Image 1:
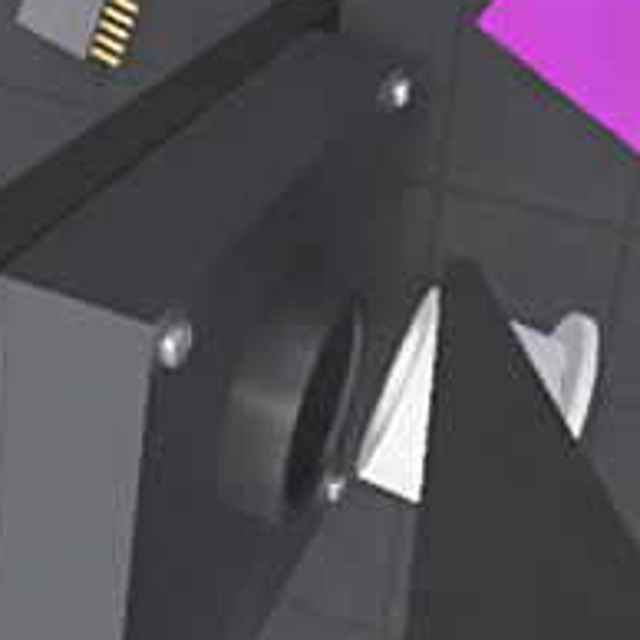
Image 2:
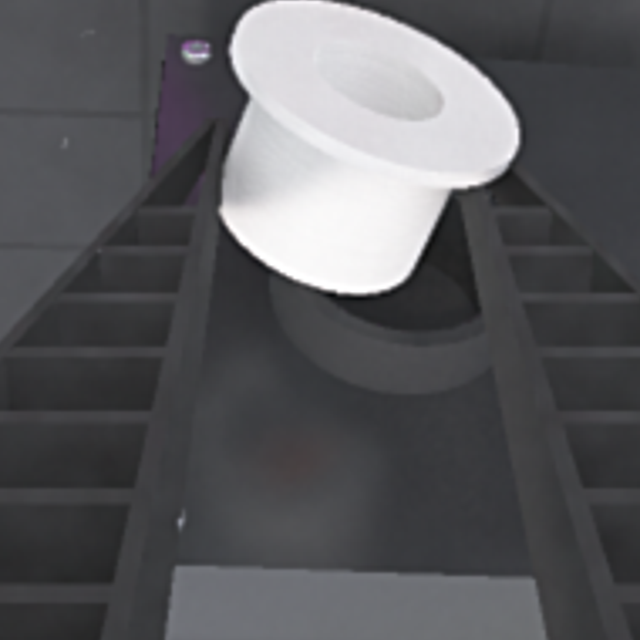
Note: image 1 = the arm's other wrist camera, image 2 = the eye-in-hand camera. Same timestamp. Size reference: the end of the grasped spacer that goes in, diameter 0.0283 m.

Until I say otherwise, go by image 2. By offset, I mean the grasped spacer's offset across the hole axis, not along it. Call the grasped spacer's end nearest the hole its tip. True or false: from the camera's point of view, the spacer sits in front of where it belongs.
True
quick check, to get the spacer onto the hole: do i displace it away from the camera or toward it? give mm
away from the camera, 10.5 mm
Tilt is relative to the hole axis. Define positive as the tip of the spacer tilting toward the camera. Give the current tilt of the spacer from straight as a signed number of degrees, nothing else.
12
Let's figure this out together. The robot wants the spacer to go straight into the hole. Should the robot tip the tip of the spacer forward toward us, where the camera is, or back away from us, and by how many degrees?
Back away from us, 12 degrees.
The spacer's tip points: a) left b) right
a
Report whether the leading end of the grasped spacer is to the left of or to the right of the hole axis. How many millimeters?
left, 12.4 mm
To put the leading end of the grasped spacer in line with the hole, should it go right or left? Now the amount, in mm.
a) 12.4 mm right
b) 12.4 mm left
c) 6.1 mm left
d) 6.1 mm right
a
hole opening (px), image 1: (327, 405)
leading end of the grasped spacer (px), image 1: (397, 379)
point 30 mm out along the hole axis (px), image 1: (511, 467)
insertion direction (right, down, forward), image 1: [-0.94, -0.24, 0.23]
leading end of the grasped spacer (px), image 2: (316, 218)
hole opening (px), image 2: (402, 244)
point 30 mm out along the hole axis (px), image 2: (439, 85)
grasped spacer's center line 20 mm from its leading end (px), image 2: (371, 96)
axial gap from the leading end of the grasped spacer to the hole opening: 11.8 mm
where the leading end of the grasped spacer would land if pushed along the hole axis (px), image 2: (306, 279)
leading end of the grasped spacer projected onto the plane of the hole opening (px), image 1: (321, 354)
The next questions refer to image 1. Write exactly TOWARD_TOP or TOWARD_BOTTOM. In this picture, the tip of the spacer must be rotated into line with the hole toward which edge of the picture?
TOWARD_BOTTOM
